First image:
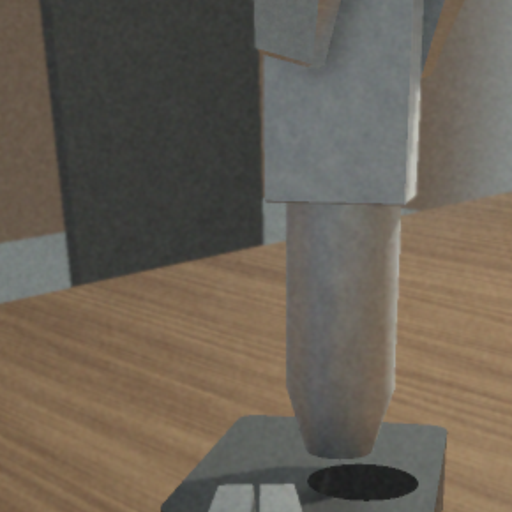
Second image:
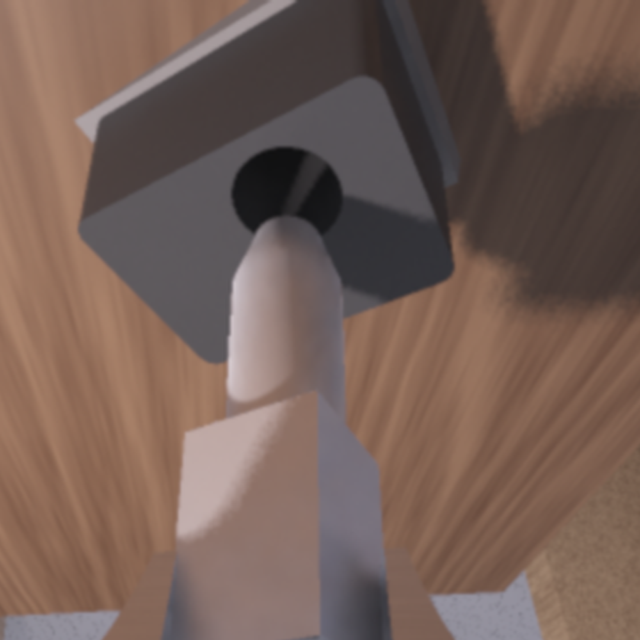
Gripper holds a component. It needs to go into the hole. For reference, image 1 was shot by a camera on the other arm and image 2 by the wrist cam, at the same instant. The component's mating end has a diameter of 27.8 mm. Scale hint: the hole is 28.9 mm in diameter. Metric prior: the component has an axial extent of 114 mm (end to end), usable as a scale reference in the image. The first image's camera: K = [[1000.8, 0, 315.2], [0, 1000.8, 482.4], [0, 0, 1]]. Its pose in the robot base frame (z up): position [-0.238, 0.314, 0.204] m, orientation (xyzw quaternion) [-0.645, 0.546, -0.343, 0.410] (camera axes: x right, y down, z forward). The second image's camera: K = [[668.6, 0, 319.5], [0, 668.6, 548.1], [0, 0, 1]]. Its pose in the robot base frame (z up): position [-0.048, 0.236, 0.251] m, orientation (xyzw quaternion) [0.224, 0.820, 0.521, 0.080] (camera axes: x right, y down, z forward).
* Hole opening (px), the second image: (287, 199)
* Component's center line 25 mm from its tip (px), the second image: (287, 317)
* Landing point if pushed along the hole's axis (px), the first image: (338, 475)

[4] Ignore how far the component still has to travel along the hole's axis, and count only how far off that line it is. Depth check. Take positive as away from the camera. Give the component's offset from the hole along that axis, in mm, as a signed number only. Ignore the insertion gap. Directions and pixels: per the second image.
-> +7.8
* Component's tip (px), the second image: (288, 244)
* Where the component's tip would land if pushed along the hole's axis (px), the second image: (288, 225)
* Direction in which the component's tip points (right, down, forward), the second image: [-0.01, -0.91, 0.41]
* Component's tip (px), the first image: (338, 448)
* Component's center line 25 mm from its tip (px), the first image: (340, 355)
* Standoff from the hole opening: 7.3 mm
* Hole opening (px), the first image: (362, 481)
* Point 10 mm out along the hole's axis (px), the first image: (363, 444)
